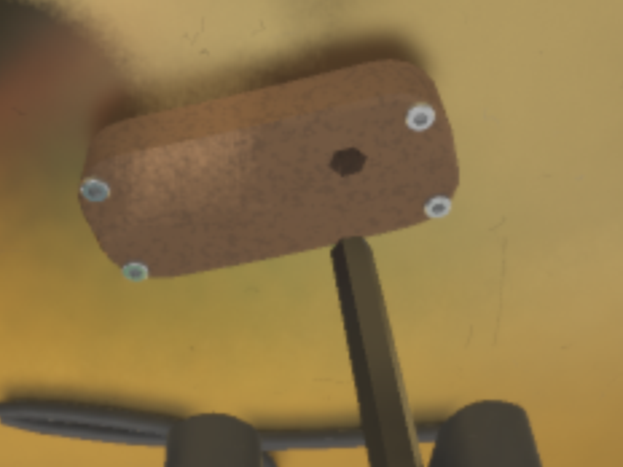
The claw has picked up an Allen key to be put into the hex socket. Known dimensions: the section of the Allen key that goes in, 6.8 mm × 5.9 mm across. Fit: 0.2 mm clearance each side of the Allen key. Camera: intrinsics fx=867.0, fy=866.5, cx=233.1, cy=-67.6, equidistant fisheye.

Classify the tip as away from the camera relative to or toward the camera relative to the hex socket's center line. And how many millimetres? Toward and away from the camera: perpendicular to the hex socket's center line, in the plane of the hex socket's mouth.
toward, 2 mm
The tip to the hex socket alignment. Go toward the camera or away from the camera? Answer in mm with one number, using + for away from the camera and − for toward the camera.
+2
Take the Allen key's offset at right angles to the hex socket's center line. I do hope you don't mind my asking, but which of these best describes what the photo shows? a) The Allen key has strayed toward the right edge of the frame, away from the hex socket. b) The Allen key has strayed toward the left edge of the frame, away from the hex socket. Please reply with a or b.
b
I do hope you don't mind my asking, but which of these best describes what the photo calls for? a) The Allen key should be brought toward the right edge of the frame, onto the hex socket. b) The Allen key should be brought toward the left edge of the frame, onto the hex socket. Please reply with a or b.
a
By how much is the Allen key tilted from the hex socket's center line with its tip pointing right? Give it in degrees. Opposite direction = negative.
-2
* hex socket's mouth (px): [348, 161]
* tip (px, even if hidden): [350, 248]
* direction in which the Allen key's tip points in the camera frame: [-0.04, -0.38, 0.93]
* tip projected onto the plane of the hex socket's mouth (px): [335, 153]
